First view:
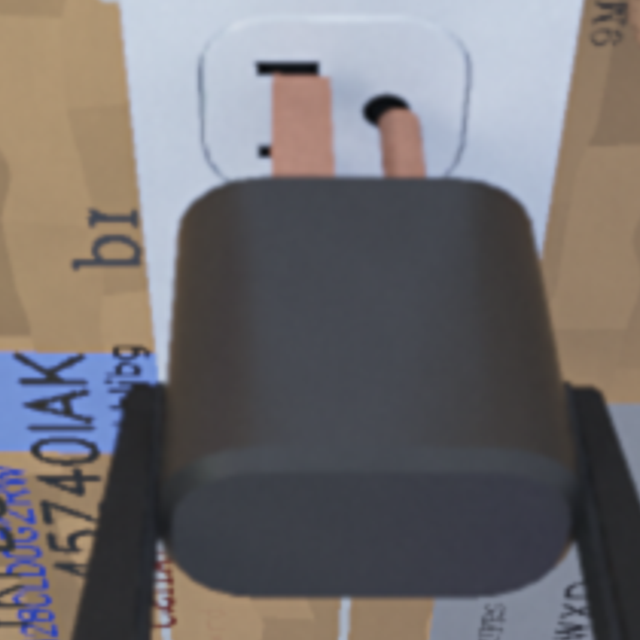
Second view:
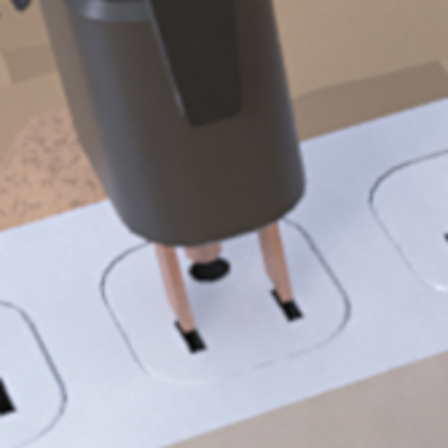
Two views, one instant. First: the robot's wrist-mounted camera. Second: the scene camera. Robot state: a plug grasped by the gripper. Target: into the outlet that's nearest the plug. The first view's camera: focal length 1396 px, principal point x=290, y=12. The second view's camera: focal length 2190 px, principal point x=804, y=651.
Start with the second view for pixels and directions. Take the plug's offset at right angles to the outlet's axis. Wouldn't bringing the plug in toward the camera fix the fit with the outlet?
Yes
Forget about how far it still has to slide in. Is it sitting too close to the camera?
No
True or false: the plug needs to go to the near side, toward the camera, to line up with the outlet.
True
